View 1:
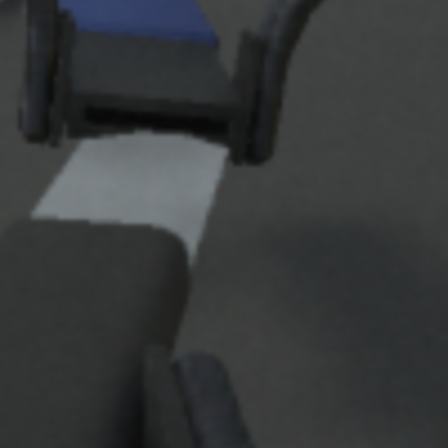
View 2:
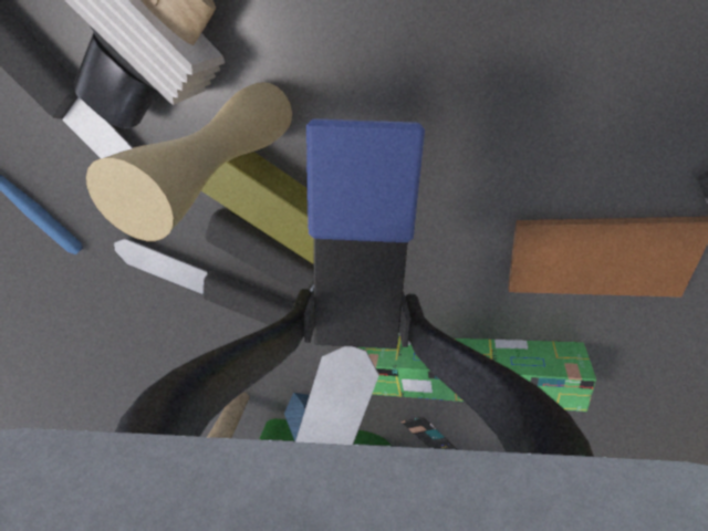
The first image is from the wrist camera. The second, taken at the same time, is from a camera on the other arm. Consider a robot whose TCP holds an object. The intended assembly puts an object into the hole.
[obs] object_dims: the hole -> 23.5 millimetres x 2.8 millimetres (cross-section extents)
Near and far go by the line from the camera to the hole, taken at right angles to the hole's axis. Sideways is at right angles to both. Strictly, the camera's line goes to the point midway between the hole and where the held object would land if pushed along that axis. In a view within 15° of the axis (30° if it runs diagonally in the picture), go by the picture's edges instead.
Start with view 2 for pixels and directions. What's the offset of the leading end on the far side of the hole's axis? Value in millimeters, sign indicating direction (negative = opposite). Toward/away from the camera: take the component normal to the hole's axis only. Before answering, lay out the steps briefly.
View 2: leading end at (356, 347), hole at (356, 340)
View 1: leading end at (161, 135), hole at (157, 122)
Let g be the gap along the axis, d the offset away from view 2's camera, and s the offset to the right in view 2
s ≈ 0.2 mm
In view 2 it looks 2.7 mm out along the axis: 0.81 g - 0.58 d = 2.7
In view 1 it looks 2.1 mm out along the axis: 0.33 g + 0.83 d + 0.44 s = 2.1
Solving: g = 3.9 mm, d = 0.9 mm
Final answer: 0.9

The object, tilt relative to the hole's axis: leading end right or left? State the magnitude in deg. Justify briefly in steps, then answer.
Leading end at (356, 347)
30 mm back along its center line: (335, 410)
If it were straight, that would be at (353, 409)
The difference has a component of 18.7 px left
At about 2.54 px/mm, that's 18.7 / 2.54 = 7.4 mm
Its back end leans asin(7.4 / 30) = 14° that way, so its leading end points right
Final answer: right, 14°

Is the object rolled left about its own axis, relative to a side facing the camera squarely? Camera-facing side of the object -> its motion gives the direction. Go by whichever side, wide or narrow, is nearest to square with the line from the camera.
no

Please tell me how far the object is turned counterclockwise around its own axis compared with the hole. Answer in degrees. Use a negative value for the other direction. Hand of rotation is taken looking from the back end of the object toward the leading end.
6

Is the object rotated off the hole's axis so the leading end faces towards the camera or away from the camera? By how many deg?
away, 3°

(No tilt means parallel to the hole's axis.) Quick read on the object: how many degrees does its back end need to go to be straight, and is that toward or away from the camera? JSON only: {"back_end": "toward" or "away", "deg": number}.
{"back_end": "away", "deg": 3}

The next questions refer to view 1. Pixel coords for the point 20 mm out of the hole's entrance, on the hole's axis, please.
(173, 165)

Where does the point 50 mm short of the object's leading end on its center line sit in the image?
(113, 230)

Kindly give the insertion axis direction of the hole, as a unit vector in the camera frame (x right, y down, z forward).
[-0.02, -0.37, 0.93]

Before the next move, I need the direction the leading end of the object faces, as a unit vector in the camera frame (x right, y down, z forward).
[0.22, -0.29, 0.93]

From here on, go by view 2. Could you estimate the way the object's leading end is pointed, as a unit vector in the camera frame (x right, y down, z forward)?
[0.28, -0.89, -0.36]

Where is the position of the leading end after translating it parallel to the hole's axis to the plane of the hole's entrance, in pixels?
(357, 338)

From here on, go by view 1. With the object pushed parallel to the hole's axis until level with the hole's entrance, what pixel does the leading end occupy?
(158, 127)
